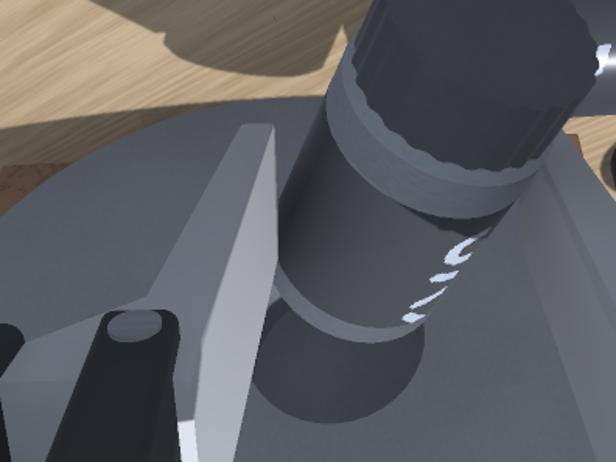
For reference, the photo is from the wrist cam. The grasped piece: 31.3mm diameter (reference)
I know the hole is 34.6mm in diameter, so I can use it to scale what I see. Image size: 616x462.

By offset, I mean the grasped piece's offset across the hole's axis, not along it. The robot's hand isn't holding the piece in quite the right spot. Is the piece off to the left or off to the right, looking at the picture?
It's off to the right.
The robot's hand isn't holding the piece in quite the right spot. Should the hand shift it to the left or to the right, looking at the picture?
It should shift it to the left.
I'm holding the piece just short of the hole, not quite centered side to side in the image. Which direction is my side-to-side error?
Rightward.
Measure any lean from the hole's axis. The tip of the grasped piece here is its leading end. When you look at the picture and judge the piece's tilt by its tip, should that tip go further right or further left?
The tip should go further right.
